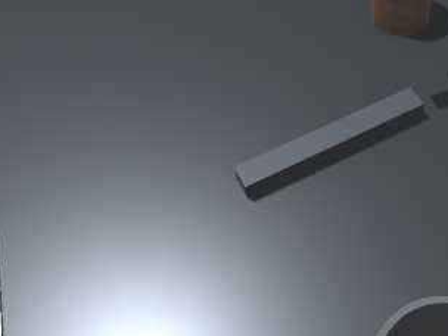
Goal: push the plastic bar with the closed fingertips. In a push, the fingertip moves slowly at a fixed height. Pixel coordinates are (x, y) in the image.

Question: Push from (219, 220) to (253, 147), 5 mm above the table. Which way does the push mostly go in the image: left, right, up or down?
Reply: up

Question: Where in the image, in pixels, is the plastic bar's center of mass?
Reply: (332, 140)

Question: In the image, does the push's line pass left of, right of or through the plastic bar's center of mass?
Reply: Left of it

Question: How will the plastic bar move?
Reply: It slides, and turns clockwise by about 20° (seen from above).
